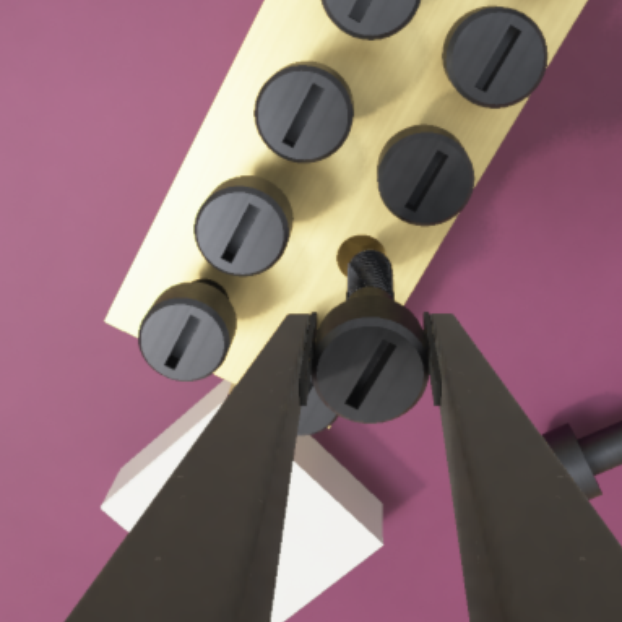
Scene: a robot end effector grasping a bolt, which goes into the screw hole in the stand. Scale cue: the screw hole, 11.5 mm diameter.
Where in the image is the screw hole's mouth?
(361, 258)
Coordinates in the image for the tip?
(370, 269)
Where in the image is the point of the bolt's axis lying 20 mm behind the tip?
(370, 311)
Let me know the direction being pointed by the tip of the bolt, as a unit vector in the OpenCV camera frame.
[0.00, -0.23, 0.97]
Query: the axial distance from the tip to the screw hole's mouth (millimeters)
6
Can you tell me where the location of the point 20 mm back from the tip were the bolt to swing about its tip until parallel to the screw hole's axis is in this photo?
(370, 311)
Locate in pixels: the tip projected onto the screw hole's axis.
(361, 269)
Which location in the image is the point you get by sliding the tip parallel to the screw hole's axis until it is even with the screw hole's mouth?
(370, 258)
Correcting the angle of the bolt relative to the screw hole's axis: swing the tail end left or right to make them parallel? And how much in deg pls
0°
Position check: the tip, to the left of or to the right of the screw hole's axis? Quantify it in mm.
2 mm right
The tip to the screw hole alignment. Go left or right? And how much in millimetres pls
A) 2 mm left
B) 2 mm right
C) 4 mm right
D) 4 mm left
A
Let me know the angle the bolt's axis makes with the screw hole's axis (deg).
0
